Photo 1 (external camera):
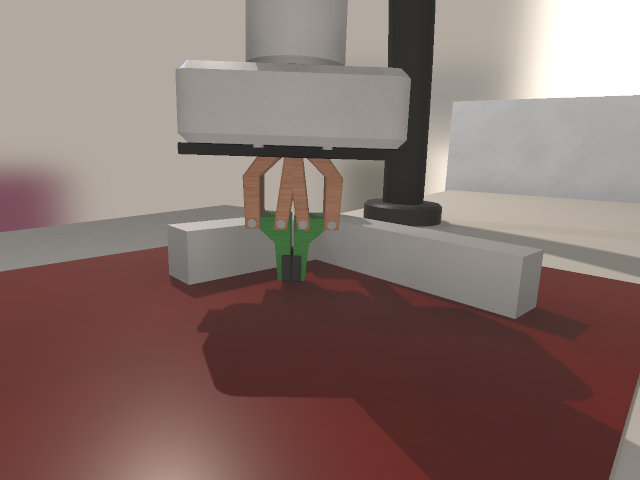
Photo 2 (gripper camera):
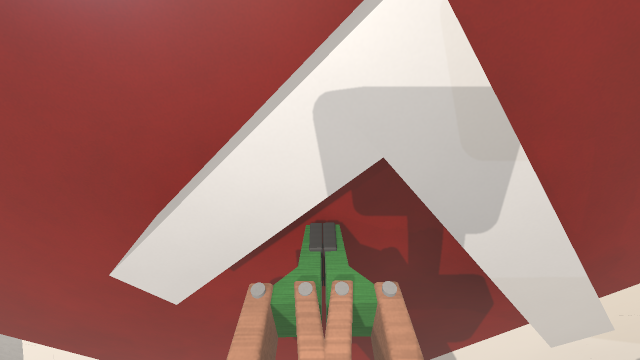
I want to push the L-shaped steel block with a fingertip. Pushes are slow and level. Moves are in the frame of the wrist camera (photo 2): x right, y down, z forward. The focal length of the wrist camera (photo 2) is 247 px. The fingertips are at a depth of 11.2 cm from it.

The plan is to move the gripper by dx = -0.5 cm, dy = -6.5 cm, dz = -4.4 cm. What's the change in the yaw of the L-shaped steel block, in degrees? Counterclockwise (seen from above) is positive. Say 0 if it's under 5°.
-32
